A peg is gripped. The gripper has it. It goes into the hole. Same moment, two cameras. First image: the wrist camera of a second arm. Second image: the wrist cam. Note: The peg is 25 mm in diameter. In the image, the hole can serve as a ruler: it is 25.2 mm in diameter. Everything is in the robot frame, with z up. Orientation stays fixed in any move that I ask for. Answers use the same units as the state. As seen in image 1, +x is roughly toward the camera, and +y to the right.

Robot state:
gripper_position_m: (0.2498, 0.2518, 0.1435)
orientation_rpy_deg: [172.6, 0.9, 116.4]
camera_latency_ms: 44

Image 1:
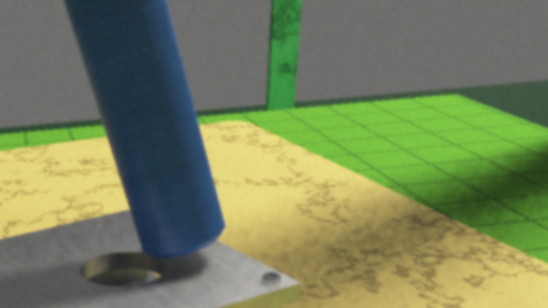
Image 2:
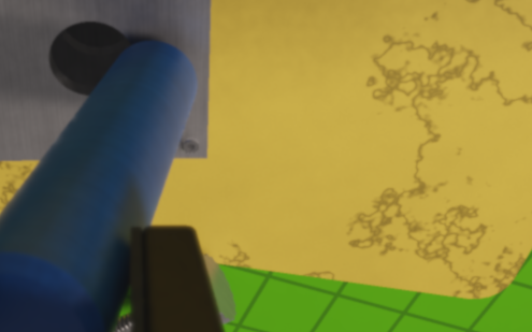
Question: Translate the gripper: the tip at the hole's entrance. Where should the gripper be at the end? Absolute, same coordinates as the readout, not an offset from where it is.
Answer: (0.2546, 0.2334, 0.1389)
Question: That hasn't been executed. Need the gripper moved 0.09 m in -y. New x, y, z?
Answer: (0.2498, 0.1618, 0.1435)
